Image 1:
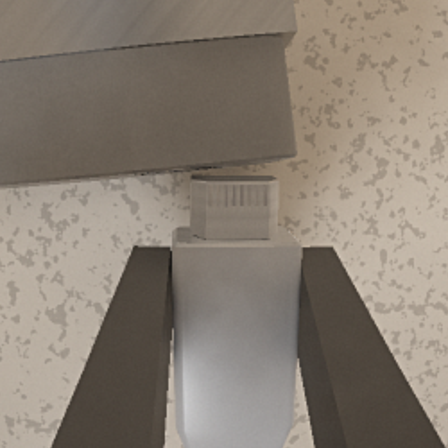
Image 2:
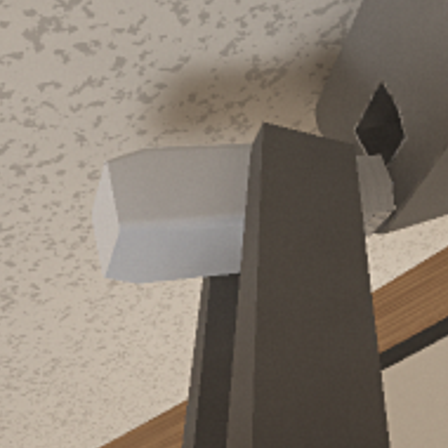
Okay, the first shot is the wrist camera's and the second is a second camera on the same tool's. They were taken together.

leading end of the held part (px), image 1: (234, 178)
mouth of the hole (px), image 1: (179, 170)
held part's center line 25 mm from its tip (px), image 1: (233, 317)
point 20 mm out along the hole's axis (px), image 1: (191, 277)
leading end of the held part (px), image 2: (373, 199)
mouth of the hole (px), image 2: (380, 130)
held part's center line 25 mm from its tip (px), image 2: (249, 209)
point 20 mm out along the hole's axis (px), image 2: (282, 152)
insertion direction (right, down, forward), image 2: [0.87, -0.22, 0.43]
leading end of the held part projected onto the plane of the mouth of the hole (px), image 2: (384, 196)
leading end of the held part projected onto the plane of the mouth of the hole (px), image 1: (233, 164)

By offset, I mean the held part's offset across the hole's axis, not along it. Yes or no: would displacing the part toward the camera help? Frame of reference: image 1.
No

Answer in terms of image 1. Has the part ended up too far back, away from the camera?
No

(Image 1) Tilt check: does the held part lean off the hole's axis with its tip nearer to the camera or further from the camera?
nearer

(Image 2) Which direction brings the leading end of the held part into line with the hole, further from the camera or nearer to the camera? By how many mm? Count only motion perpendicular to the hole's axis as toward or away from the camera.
nearer, 4.4 mm

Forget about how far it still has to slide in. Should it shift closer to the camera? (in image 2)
Yes

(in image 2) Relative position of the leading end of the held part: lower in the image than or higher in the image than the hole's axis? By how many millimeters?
lower, 12.0 mm

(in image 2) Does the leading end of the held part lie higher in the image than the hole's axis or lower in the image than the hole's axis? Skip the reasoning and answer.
lower
